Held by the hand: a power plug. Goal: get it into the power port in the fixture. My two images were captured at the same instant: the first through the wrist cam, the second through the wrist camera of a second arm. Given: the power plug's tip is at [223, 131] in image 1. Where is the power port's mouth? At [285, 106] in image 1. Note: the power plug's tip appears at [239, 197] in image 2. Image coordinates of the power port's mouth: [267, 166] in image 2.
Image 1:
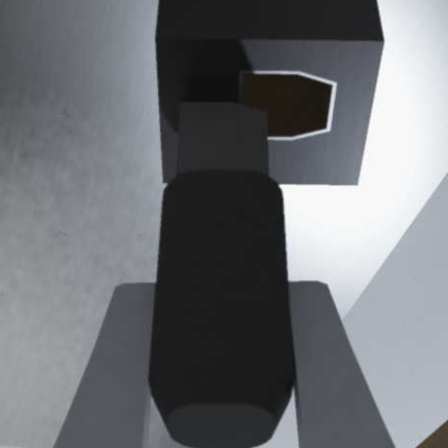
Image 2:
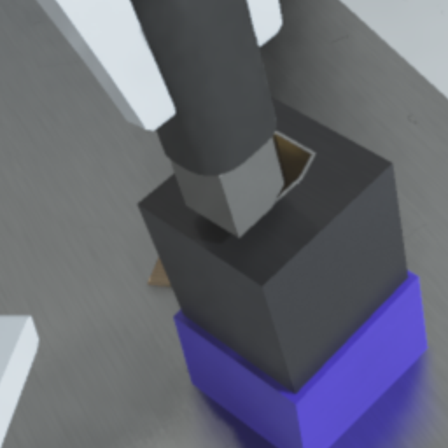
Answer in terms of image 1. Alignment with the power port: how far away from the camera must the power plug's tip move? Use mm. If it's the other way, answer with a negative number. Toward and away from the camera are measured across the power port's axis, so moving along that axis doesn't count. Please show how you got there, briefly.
Image 1: tip at [223, 131], power port at [285, 106]
Image 2: tip at [239, 197], power port at [267, 166]
Let g be the gap along the axis, d the offset away from image 1's camera, and s the offset to the right in image 1
s ≈ -11.0 mm
In image 1 it looks 3.7 mm out along the axis: 0.67 g + 0.74 d + 0.04 s = 3.7
In image 2 it looks -4.5 mm out along the axis: 0.7 g - 0.56 d + 0.45 s = -4.5
Solving: g = 3.0 mm, d = 2.9 mm
So: -2.9

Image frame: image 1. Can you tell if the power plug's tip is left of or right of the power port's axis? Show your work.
Tip at [223, 131], power port at [285, 106]
Gap along the axis ≈ 2.9 mm
Pushed straight in, it lands at [224, 120]
Its miss has a component of 62.0 px left
Scale that way ≈ 5.63 px/mm
Offset = 62.0 / 5.63 = 11.0 mm
So: Left
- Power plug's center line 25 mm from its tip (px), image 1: [222, 241]
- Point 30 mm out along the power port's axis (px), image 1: [293, 238]
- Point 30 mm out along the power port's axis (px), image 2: [237, 54]
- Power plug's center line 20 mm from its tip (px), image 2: [217, 124]
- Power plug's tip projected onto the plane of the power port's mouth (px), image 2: [242, 207]

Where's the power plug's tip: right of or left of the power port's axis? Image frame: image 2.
Left

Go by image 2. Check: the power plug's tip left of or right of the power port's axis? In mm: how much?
7.0 mm left
